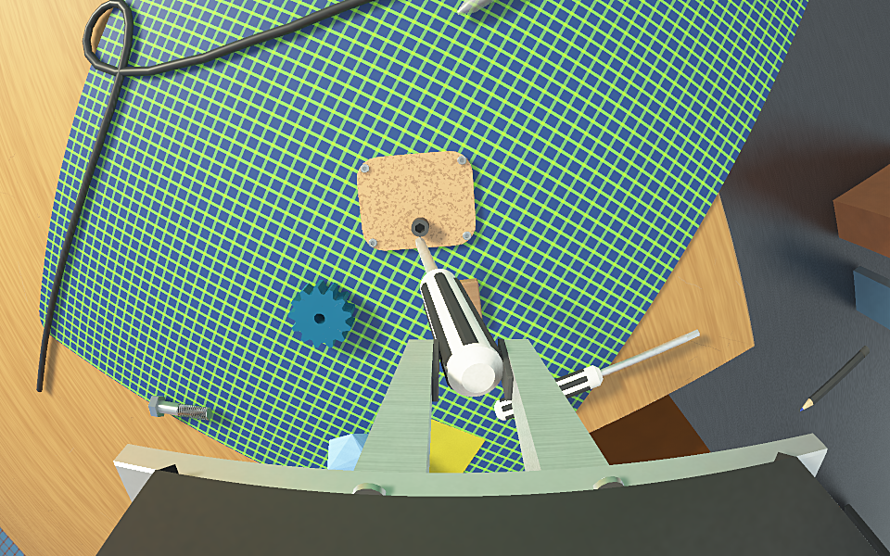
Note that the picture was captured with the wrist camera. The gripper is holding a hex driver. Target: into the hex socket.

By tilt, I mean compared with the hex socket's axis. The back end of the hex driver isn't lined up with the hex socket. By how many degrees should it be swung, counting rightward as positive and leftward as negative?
-8°
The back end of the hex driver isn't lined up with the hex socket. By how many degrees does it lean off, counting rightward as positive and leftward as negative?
+8°
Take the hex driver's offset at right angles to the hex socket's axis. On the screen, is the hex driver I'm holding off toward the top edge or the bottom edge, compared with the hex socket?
bottom
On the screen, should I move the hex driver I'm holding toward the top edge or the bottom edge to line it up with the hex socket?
top
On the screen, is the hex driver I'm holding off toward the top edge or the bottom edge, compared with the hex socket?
bottom
